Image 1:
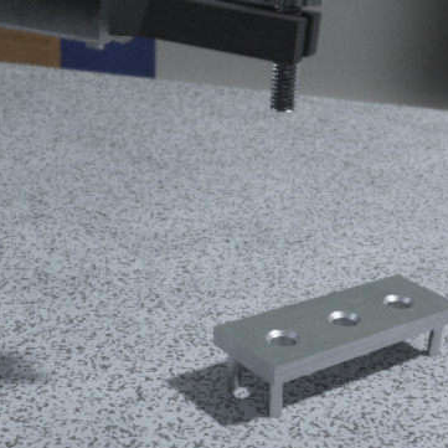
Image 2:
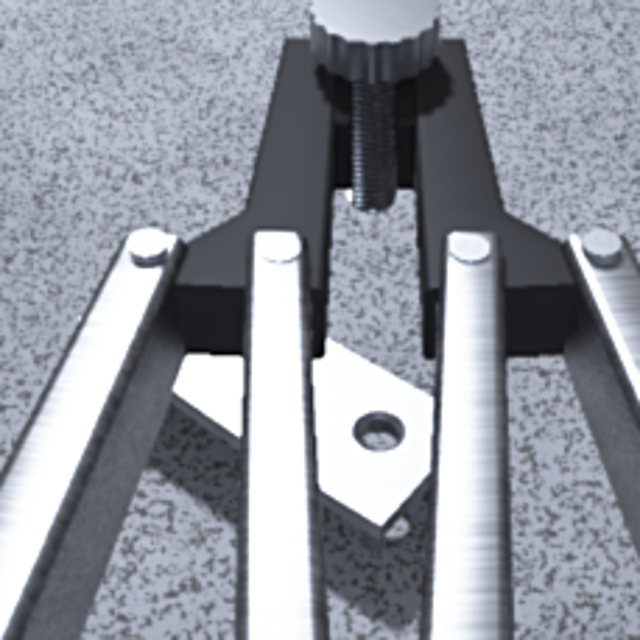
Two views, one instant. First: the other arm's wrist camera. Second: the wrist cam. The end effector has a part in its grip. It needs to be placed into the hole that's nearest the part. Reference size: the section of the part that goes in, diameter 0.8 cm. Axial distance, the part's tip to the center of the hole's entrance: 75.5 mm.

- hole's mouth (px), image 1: (283, 338)
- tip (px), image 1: (282, 109)
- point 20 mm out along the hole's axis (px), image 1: (287, 283)
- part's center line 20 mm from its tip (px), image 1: (286, 41)
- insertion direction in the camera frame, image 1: [-0.10, 0.91, 0.41]
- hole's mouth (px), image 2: (378, 431)
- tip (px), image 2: (372, 198)
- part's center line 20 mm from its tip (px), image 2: (374, 104)
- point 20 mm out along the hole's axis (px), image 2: (380, 376)
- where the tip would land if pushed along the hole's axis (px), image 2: (368, 452)
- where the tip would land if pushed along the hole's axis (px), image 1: (268, 332)

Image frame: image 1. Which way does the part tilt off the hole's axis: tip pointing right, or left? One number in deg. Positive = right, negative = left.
0

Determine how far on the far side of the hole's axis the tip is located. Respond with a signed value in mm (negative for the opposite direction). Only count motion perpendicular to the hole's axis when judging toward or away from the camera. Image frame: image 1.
3.4

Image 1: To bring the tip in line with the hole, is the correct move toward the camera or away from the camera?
toward

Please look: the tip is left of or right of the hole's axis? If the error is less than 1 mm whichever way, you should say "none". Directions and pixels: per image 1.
left

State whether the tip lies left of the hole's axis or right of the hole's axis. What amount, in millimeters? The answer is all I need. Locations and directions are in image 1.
left, 5.0 mm
